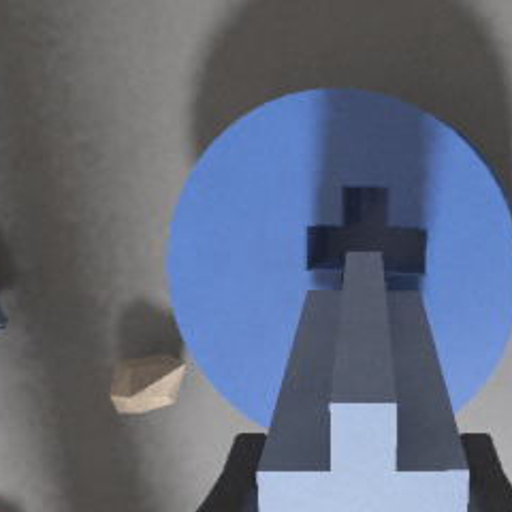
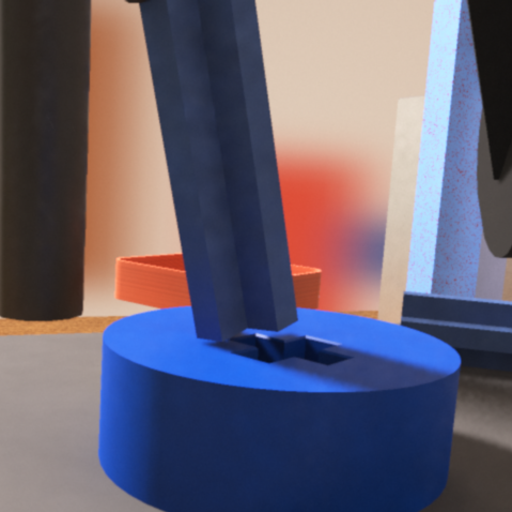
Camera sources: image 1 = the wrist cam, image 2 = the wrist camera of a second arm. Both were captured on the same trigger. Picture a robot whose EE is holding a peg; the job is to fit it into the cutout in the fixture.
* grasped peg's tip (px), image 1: (363, 307)
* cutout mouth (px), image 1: (364, 249)
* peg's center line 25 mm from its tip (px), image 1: (363, 327)
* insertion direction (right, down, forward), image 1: [0.18, -0.21, 0.96]
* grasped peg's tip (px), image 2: (245, 321)
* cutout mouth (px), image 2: (289, 348)
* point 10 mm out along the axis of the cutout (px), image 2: (291, 321)
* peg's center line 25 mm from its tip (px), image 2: (235, 257)
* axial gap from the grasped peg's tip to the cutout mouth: 6.4 mm
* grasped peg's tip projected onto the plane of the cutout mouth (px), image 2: (244, 338)
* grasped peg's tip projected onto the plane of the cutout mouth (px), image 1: (367, 304)
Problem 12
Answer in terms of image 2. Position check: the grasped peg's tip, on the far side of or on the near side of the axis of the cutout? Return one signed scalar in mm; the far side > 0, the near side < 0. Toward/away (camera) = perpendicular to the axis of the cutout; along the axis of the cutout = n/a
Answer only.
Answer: 11.2
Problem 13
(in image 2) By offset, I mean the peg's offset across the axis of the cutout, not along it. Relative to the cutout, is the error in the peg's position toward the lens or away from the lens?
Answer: Away from the lens
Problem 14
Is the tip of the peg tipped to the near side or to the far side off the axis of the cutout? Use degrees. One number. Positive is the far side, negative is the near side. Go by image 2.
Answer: 6.3
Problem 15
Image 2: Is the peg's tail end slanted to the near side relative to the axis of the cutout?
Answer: yes
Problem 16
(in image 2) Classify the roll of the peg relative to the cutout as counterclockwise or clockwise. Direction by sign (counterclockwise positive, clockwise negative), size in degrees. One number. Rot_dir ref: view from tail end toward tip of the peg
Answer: 0.1
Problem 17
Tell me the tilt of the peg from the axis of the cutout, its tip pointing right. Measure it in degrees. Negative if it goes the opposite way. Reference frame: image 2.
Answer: 11.8
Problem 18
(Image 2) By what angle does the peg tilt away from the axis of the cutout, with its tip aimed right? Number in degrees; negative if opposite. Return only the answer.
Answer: 11.8
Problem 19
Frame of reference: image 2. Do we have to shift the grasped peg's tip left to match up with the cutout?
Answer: no
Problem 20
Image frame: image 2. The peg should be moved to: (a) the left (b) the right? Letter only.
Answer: b
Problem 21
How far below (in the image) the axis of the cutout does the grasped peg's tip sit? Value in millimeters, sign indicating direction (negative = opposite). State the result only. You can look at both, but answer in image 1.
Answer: 20.2
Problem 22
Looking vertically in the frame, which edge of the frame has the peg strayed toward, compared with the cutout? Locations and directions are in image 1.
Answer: The bottom edge
